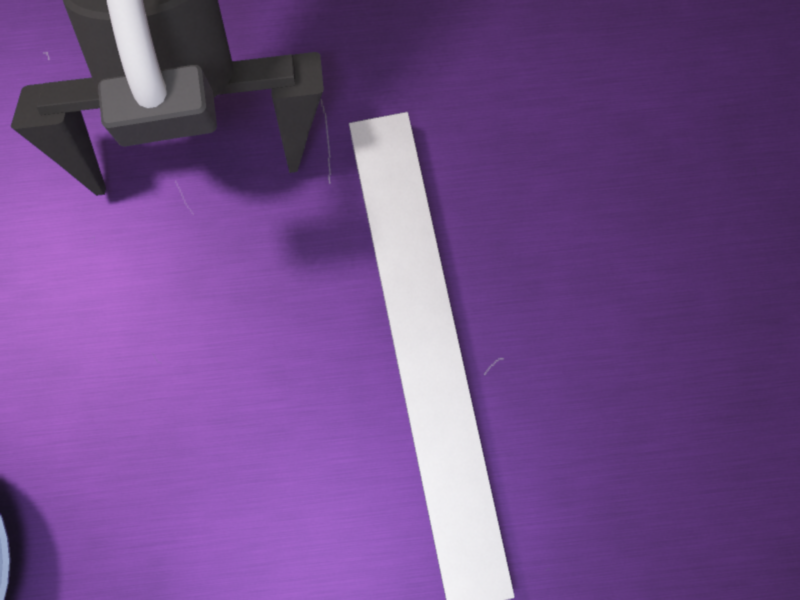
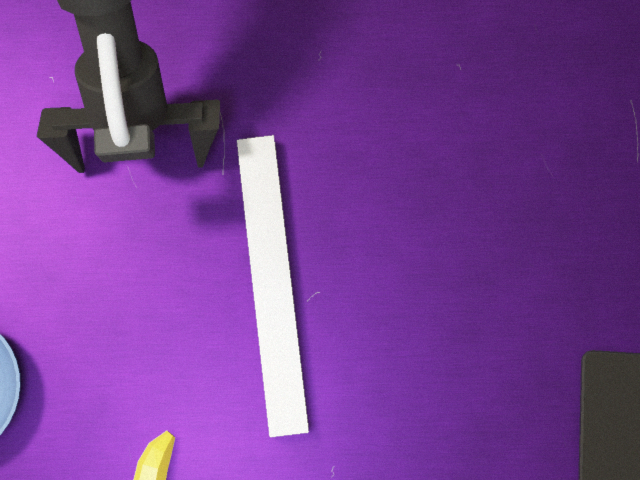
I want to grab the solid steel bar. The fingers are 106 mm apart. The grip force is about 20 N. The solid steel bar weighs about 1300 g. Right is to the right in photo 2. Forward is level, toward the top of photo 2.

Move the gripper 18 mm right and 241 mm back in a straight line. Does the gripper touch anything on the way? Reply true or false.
false
